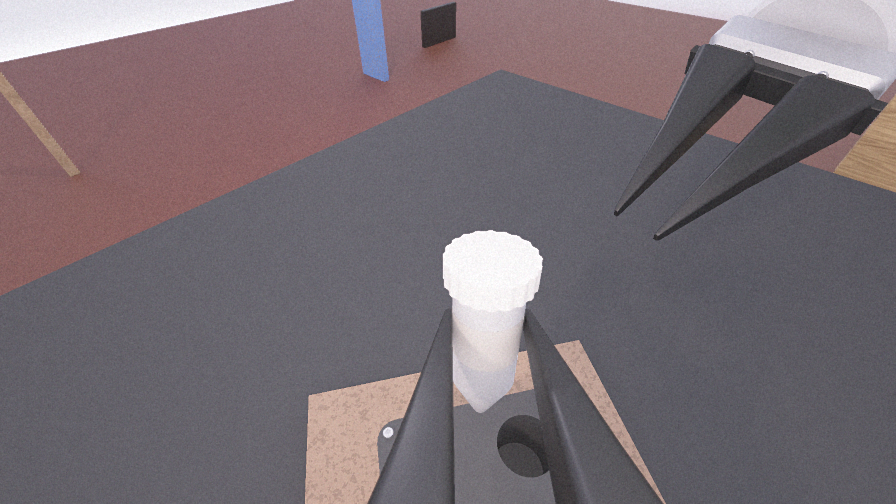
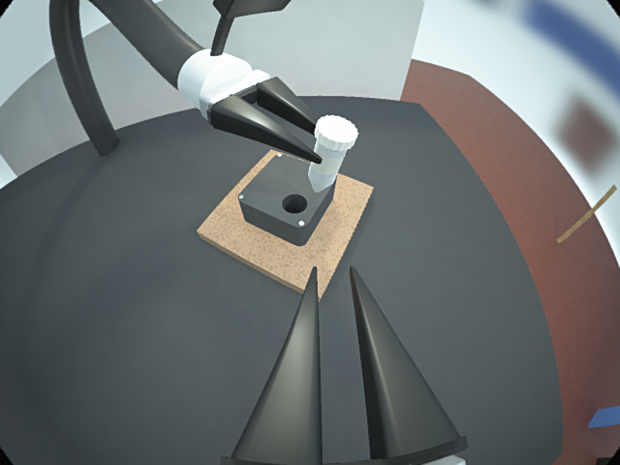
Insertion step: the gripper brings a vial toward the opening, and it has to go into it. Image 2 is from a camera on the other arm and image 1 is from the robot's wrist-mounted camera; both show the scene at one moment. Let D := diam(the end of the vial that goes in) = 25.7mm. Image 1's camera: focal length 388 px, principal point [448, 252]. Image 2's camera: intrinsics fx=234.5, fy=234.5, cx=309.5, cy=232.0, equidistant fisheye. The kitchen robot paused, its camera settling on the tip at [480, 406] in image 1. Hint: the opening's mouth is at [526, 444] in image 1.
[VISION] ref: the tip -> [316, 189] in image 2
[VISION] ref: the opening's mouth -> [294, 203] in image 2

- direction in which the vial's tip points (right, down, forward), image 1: [0.00, 0.82, 0.57]
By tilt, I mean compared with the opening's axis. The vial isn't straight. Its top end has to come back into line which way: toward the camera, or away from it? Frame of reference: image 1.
toward
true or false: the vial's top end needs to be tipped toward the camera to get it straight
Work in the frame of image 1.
true
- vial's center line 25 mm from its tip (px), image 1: [483, 370]
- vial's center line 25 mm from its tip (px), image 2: [321, 174]
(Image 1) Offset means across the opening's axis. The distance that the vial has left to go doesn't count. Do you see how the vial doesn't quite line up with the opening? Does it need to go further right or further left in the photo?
It needs to go further right.
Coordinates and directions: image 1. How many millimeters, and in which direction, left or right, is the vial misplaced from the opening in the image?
23.4 mm, left
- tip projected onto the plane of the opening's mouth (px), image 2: [316, 198]
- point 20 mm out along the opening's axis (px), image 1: [533, 427]
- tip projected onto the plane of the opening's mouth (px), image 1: [478, 417]
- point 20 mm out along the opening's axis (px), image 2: [294, 190]
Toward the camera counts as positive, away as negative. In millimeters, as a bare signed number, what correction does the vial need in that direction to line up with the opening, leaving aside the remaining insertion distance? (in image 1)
4.6
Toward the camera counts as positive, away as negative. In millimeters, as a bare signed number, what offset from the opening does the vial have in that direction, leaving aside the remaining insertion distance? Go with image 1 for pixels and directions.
-4.6
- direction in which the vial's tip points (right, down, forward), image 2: [-0.17, 0.43, 0.89]
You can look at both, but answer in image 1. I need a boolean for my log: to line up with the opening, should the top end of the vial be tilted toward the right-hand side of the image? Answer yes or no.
yes
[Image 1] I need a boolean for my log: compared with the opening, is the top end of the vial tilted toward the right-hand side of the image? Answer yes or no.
no
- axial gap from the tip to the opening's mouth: 12.6 mm
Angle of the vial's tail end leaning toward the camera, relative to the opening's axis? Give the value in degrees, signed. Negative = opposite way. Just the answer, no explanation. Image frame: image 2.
+6.5
